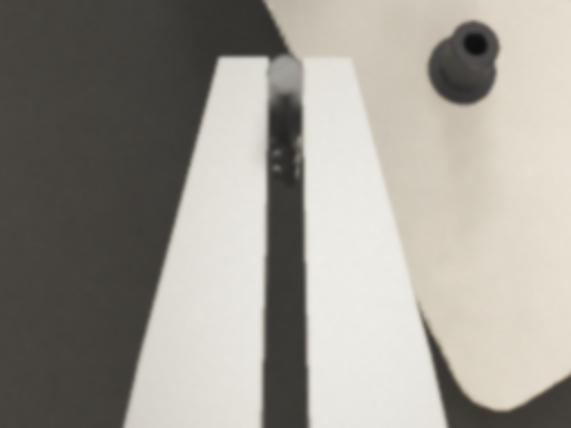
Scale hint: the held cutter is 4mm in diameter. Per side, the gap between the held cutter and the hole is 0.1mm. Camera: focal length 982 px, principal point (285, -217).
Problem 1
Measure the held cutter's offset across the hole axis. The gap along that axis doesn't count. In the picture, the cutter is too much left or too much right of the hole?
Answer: Too much left
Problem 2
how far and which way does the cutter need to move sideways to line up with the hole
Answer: 32 mm right
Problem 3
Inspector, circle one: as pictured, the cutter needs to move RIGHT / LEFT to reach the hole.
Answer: Right
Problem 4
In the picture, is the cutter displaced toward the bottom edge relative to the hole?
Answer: Yes
